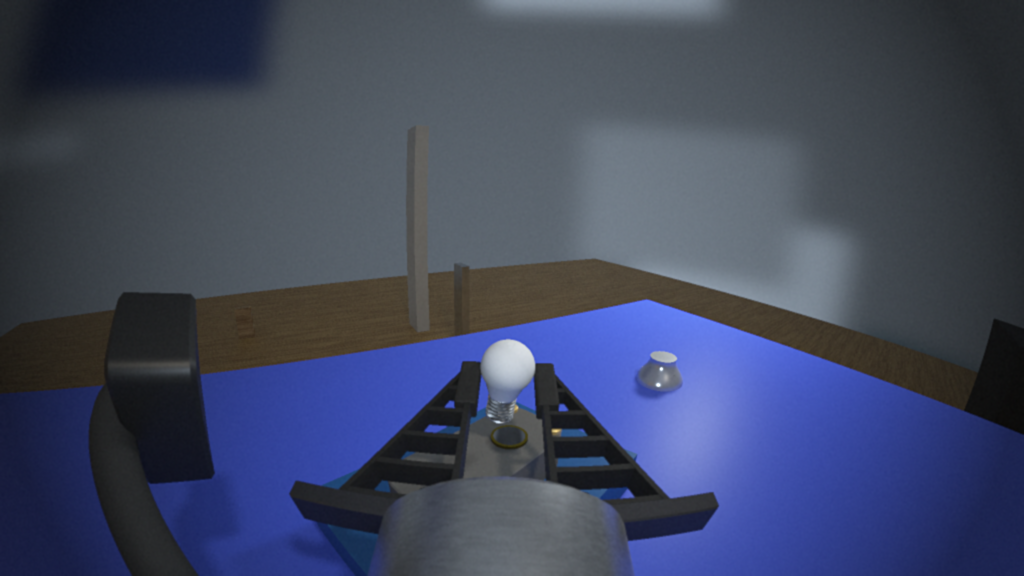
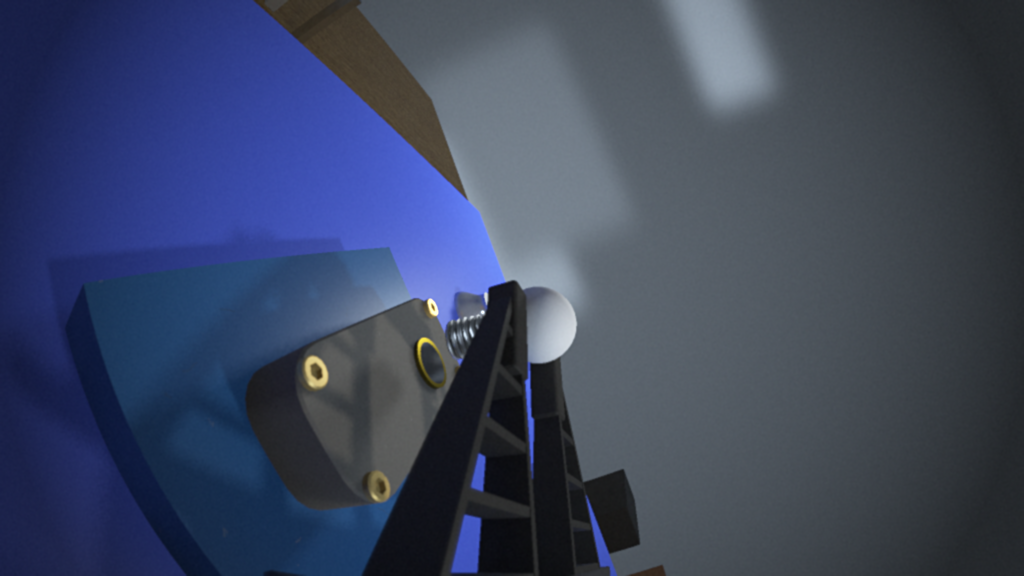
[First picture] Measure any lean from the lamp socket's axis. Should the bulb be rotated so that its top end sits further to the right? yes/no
no

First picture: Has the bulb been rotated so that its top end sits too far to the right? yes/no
yes

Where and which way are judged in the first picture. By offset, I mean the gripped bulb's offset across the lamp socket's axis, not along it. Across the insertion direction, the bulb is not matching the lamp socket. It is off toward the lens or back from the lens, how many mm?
Back from the lens, 1 mm.

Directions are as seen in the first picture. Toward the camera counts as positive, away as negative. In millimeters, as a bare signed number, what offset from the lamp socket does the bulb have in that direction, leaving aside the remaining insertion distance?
-1

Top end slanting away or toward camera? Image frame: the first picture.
toward

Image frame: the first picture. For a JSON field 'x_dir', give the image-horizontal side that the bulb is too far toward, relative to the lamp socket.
left
